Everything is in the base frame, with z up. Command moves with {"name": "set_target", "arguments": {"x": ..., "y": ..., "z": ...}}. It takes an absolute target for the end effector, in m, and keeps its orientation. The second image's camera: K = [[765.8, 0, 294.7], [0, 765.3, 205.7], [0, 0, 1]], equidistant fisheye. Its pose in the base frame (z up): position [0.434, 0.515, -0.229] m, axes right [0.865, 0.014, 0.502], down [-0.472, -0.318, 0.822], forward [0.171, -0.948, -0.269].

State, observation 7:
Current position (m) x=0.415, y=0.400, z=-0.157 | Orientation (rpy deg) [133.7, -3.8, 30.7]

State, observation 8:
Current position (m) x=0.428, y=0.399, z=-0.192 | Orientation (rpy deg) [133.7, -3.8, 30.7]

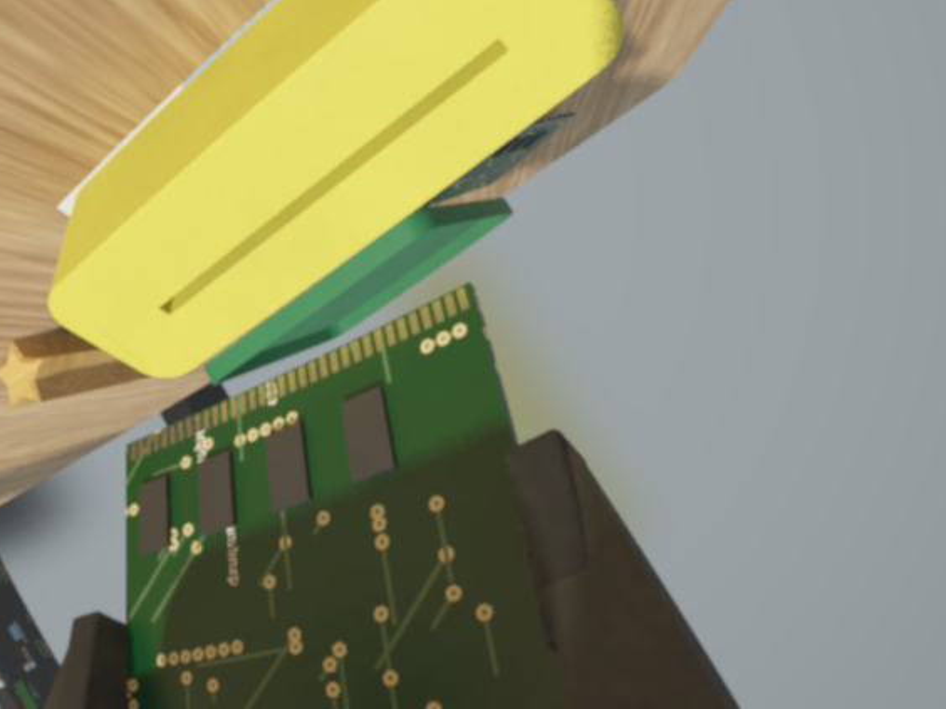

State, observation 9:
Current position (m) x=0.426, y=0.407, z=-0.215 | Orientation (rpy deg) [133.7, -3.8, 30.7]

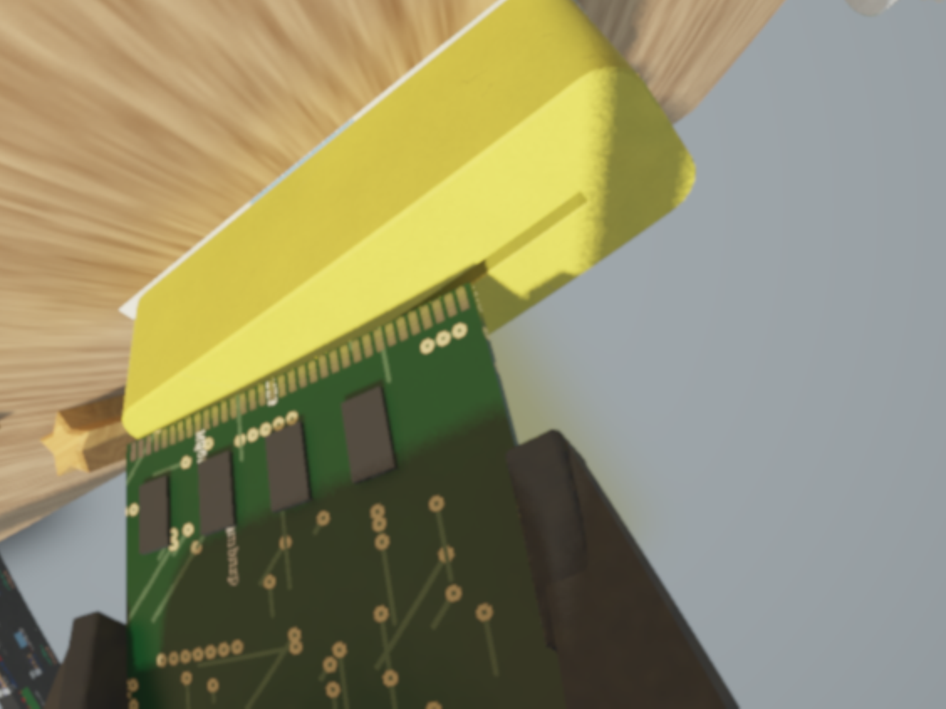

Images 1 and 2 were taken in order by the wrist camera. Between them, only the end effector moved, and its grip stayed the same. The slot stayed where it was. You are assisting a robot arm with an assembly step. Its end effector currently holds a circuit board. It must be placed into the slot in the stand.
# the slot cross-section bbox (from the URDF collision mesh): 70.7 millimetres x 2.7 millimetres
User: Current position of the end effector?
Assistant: x=0.426, y=0.407, z=-0.215

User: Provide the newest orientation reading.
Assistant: [133.7, -3.8, 30.7]

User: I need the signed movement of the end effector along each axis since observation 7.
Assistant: x=0.011, y=0.007, z=-0.058
